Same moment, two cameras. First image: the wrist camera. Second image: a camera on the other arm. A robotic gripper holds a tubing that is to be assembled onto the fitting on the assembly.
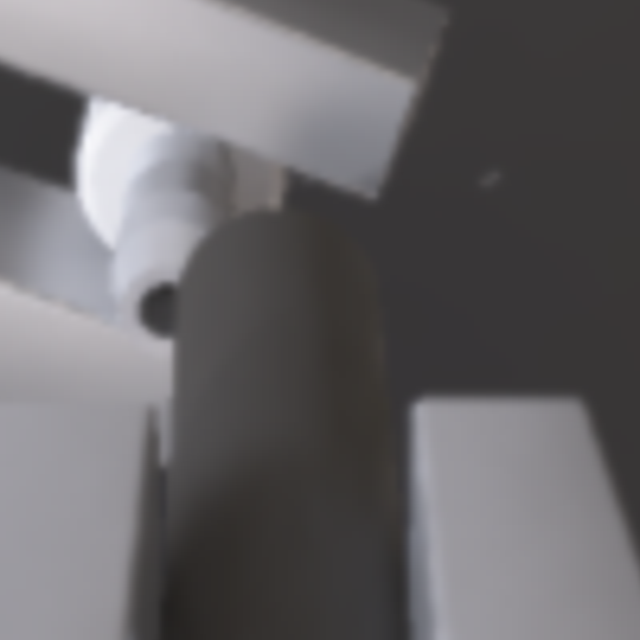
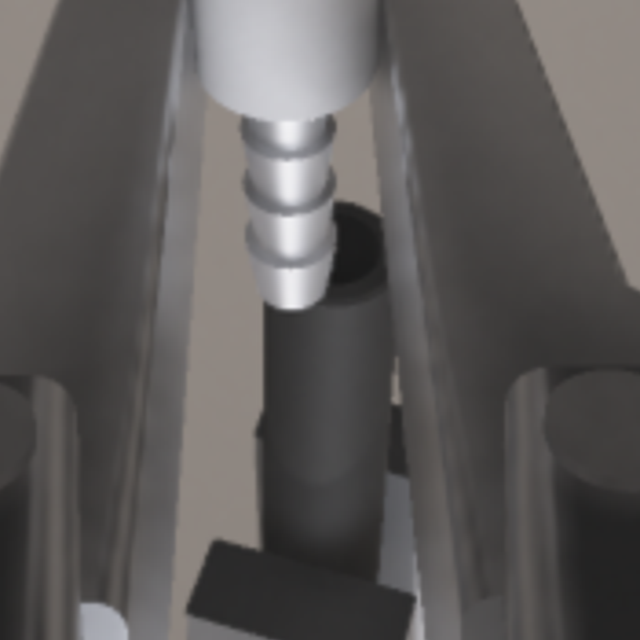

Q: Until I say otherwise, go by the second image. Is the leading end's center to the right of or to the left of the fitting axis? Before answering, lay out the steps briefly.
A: Leading end at (333, 248), fitting at (291, 281)
Gap along the axis ≈ 1.5 mm
Pushed straight on, it lands at (333, 229)
Its miss has a component of 42.7 px to the right
Scale that way ≈ 16.86 px/mm
Offset = 42.7 / 16.86 = 2.5 mm
=> Right
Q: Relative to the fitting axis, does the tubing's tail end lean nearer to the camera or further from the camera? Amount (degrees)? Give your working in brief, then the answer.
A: Leading end at (333, 248)
30 mm back along its center line: (320, 549)
If it were straight, that would be at (335, 559)
The difference has a component of 9.8 px further from the camera
At about 13.07 px/mm, that's 9.8 / 13.07 = 0.7 mm
Its tail end leans asin(0.7 / 30) = 1° that way, so its leading end points nearer to the camera
=> 1 degree further
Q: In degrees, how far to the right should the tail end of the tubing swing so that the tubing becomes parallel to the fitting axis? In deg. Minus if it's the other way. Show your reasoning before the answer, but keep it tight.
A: Leading end at (333, 248)
30 mm back along its center line: (320, 549)
If it were straight, that would be at (335, 559)
The difference has a component of 14.5 px to the left
At about 14.3 px/mm, that's 14.5 / 14.3 = 1.0 mm
Its tail end leans asin(1.0 / 30) = 2° that way, so its leading end points to the right
=> 2
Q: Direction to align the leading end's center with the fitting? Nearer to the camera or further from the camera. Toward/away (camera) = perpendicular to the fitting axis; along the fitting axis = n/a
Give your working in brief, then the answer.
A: The second image: leading end at (333, 248), fitting at (291, 281)
The first image: leading end at (277, 297), fitting at (168, 311)
Let g be the gap along the axis, d the offset away from the second image's camera, and s the offset to the right in the second image
s ≈ 2.5 mm
In the second image it looks -1.9 mm out along the axis: 0.68 g - 0.73 d + 0.01 s = -1.9
In the first image it looks 4.5 mm across the axis (right is positive): 0.98 d + 0.19 s = 4.5
Solving: g = 1.6 mm, d = 4.1 mm
=> Nearer
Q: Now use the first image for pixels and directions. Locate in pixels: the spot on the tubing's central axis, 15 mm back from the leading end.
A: (281, 465)
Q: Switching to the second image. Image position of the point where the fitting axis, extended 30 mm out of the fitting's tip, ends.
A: (299, 600)
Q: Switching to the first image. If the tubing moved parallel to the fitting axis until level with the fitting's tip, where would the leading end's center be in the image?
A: (277, 283)
